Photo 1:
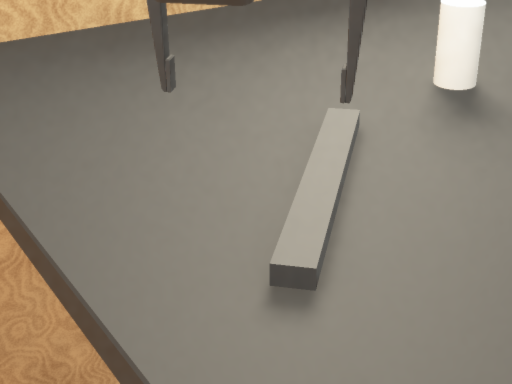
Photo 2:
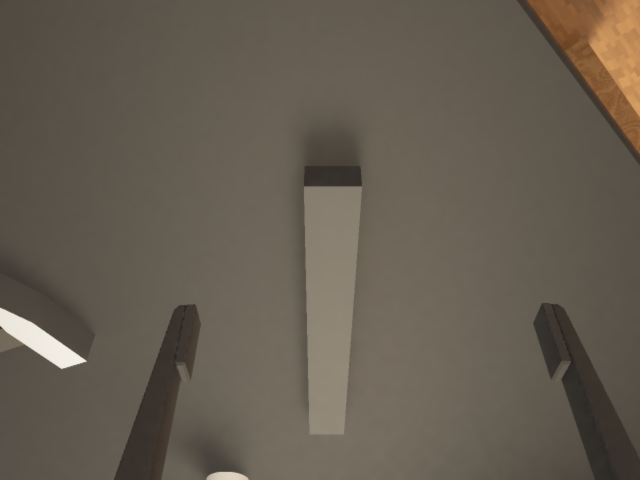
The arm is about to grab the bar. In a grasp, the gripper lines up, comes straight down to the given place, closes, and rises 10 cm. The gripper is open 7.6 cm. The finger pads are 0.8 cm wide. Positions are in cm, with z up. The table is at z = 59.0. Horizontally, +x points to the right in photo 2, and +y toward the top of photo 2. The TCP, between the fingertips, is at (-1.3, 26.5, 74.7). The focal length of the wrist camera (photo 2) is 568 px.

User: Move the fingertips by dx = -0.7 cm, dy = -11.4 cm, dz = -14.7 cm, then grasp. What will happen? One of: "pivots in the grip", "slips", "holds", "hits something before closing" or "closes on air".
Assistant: holds

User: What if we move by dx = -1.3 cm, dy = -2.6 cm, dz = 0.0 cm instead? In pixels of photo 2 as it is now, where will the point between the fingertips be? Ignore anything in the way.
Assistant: (311, 374)

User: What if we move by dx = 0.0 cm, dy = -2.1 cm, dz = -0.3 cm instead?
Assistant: (361, 354)

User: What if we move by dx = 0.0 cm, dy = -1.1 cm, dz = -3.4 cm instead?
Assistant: (358, 239)

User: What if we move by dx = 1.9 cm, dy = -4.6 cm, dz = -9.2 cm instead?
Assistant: (395, 195)

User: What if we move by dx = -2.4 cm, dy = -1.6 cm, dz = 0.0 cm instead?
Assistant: (265, 352)

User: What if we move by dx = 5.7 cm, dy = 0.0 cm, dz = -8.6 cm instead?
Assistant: (525, 103)

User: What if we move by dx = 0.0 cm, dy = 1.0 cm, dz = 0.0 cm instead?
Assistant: (370, 285)

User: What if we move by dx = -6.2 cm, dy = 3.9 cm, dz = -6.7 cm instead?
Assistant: (122, 13)
